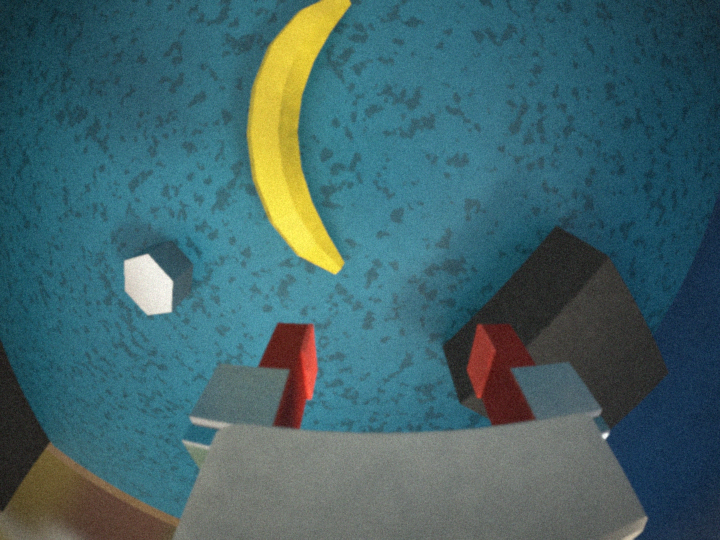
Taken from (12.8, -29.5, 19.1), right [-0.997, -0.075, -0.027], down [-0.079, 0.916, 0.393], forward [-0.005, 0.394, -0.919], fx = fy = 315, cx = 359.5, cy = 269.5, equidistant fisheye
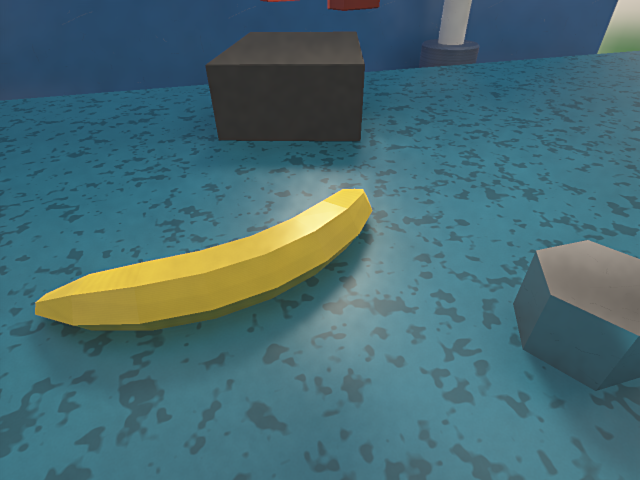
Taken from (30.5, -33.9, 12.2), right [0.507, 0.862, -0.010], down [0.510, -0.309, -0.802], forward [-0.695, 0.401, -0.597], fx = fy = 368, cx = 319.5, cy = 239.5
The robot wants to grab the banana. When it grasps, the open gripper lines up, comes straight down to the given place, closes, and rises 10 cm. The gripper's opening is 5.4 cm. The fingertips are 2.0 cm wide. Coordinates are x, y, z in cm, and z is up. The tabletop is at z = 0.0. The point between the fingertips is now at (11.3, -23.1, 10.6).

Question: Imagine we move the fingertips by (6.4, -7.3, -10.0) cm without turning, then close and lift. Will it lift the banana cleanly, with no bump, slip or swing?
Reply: Yes
